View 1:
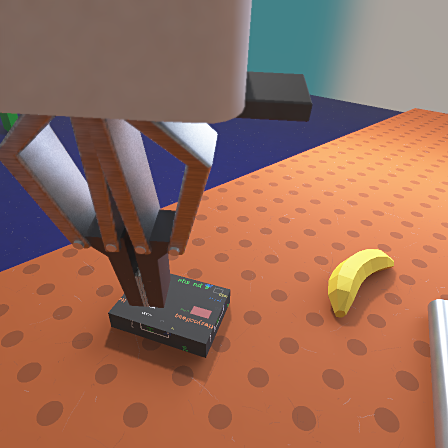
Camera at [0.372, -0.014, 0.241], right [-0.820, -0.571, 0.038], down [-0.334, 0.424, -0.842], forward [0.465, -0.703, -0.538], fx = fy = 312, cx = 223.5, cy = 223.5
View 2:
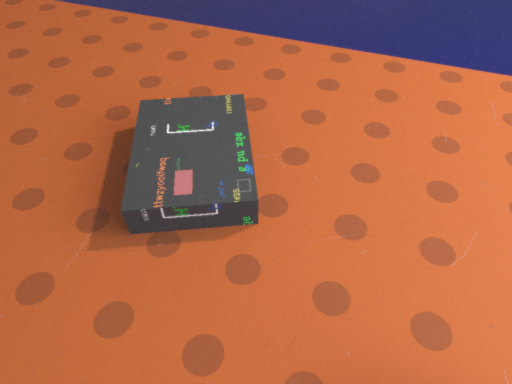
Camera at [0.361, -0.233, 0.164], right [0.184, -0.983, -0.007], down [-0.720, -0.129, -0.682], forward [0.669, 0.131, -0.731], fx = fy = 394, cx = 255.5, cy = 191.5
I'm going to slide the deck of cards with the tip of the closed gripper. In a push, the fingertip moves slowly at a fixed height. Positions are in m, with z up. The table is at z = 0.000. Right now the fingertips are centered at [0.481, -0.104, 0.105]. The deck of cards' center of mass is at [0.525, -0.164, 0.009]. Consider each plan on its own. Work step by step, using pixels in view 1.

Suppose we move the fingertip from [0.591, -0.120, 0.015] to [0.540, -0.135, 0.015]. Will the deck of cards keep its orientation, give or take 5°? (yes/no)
Center of mass: [172, 307]
Path: [89, 299] to [138, 315]
Looking along the push, its line passes 0.023 m right of the center of mass.
Pushing on the right turns it counterclockwise.
Answer: no

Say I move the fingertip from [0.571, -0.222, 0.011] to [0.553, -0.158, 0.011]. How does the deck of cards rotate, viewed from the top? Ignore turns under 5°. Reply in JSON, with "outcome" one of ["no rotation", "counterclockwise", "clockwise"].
Center of mass: [172, 307]
Path: [177, 257] to [147, 297]
Looking along the push, its line passes 0.028 m right of the center of mass.
Pushing on the right turns it counterclockwise.
Answer: {"outcome": "counterclockwise"}

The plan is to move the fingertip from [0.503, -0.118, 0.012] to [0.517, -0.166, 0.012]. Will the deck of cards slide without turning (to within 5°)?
Center of mass: [172, 307]
Path: [154, 351] to [181, 307]
Looking along the push, its line passes 0.009 m right of the center of mass.
Pushing on the right turns it counterclockwise.
Answer: No.

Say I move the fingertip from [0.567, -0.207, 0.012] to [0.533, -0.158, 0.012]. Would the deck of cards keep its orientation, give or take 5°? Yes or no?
Center of mass: [172, 307]
Path: [171, 264] to [162, 305]
Looking along the push, its line passes 0.010 m right of the center of mass.
Pushing on the right turns it counterclockwise.
Answer: No

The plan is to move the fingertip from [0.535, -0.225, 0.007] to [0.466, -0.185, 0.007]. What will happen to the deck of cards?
Center of mass: [172, 307]
Path: [204, 271] to [236, 324]
Looking along the push, its line passes 0.048 m left of the center of mass.
Pushing on the left turns it clockwise.
Answer: It slides, and turns clockwise by about 35° (seen from above).
